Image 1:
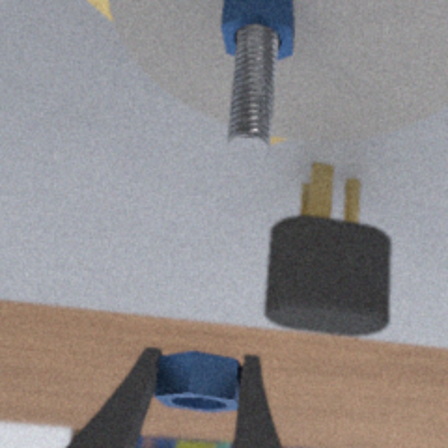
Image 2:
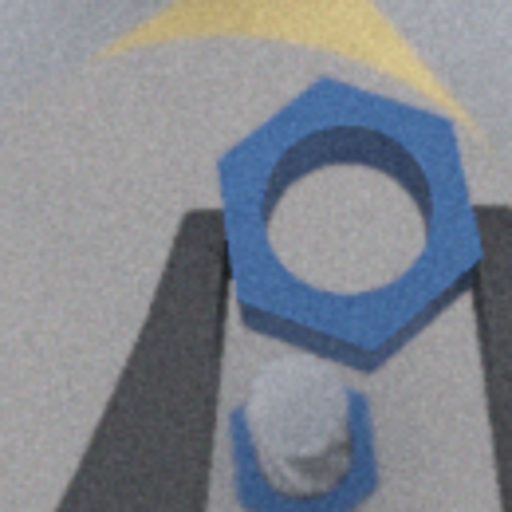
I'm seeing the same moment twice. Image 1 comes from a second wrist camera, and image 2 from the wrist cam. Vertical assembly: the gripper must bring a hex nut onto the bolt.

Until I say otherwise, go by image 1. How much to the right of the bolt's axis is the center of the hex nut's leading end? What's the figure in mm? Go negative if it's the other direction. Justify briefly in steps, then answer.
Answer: Leading end at [203, 362], bolt at [247, 149]
Gap along the axis ≈ 39.0 mm
Pushed straight on, it lands at [225, 152]
Its miss has a component of 22.4 px to the left
Scale that way ≈ 5.68 px/mm
Offset = 22.4 / 5.68 = 3.9 mm
Answer: -3.9
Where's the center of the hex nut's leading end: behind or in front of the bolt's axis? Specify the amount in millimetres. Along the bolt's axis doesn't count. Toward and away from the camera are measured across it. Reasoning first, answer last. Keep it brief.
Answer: Leading end at [203, 362], bolt at [247, 149]
Gap along the axis ≈ 39.0 mm
Pushed straight on, it lands at [225, 152]
Its miss has a component of 6.2 px away from the viewer
Scale that way ≈ 2.97 px/mm
Offset = 6.2 / 2.97 = 2.1 mm
Answer: 2.1 mm behind
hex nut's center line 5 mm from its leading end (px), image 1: [200, 392]
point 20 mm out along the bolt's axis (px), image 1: [238, 253]
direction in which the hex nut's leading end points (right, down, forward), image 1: [0.06, -0.95, 0.30]
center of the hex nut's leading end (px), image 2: [346, 241]
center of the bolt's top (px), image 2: [295, 401]
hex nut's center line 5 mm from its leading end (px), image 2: [347, 216]
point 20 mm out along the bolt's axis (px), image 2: [286, 347]
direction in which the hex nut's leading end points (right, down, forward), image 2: [0.01, 0.49, 0.87]
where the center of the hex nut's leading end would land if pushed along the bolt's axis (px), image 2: [347, 376]
